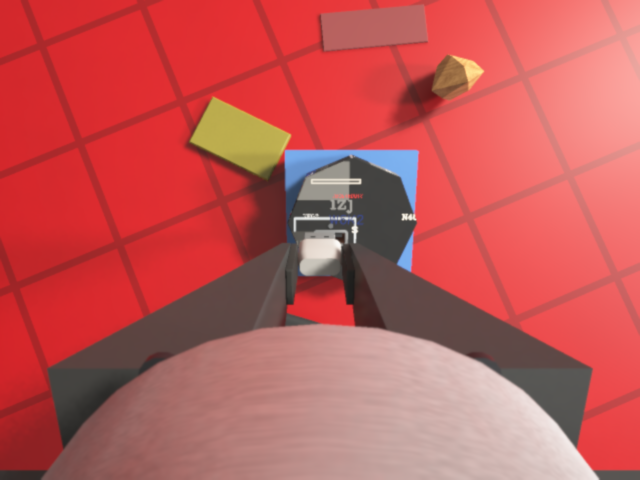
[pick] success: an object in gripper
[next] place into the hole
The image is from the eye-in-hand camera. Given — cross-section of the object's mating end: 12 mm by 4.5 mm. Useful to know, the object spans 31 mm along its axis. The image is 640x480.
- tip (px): (319, 237)
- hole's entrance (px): (330, 237)
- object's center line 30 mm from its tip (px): (320, 265)
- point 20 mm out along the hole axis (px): (331, 252)
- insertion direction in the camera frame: [0.00, -0.28, 0.96]
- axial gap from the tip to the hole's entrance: 8.7 mm
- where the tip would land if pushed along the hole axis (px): (319, 231)
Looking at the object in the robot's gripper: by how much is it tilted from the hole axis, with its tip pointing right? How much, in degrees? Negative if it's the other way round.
0
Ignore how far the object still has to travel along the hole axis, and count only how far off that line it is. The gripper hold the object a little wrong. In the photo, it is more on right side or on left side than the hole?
Left side
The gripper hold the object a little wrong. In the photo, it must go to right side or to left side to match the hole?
Right side
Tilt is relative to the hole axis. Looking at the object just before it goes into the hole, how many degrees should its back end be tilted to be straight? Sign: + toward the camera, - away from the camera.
+2°
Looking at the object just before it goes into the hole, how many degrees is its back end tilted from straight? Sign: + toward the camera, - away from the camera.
-2°
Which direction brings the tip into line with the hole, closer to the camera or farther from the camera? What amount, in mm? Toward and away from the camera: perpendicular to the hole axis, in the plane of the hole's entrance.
farther, 2.8 mm
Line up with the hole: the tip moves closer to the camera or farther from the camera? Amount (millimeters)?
farther, 2.8 mm
